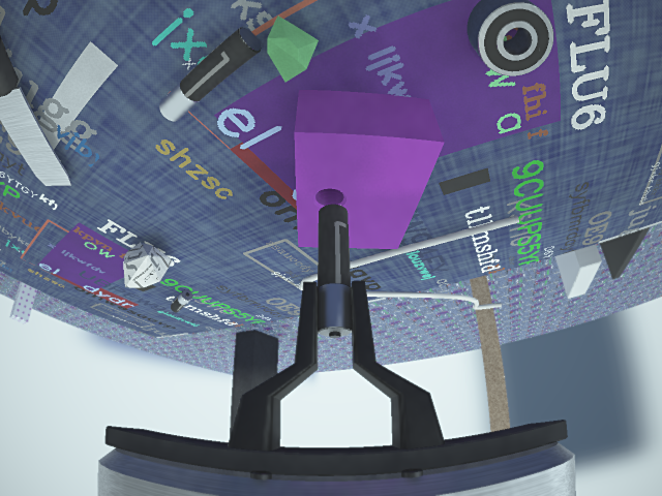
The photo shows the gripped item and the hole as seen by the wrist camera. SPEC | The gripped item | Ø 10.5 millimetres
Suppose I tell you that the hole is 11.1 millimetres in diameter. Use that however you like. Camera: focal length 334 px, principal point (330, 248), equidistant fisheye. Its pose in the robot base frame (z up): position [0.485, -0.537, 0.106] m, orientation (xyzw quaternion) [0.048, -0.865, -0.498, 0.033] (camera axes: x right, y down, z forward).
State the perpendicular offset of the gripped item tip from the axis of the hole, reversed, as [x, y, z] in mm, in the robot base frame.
[0.5, 5.6, 0.0]

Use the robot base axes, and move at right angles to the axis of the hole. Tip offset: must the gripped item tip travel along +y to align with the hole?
yes

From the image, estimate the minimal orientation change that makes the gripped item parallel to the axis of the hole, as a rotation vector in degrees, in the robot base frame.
[0, 0, 0]

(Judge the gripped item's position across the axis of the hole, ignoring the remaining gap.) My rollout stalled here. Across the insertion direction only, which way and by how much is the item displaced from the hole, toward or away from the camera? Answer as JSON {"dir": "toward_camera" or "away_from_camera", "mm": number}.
{"dir": "toward_camera", "mm": 5.5}

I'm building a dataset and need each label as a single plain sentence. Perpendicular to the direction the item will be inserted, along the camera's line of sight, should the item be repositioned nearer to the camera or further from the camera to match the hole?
It should be repositioned further from the camera.

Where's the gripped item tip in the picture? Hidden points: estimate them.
(333, 212)

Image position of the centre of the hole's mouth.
(329, 199)

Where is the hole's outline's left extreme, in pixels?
(315, 199)

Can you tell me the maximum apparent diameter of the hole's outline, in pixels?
28 px

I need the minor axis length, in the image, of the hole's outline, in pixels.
18 px

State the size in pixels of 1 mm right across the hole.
2.6

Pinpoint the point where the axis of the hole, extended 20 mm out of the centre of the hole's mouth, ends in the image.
(330, 243)

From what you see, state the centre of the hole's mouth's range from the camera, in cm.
13.1 cm

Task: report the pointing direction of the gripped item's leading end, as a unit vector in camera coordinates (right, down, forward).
[-0.01, -0.87, 0.50]

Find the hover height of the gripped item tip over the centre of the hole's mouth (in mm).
10.2 mm

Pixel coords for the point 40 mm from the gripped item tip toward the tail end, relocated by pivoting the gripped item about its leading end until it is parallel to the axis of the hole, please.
(334, 320)
